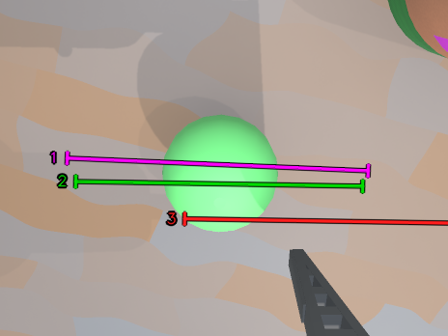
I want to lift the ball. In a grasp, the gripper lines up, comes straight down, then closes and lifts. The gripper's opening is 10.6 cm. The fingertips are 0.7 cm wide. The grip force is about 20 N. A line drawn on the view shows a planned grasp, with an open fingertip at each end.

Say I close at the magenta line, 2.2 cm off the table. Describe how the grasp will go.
It's held firmly, and lifts cleanly.
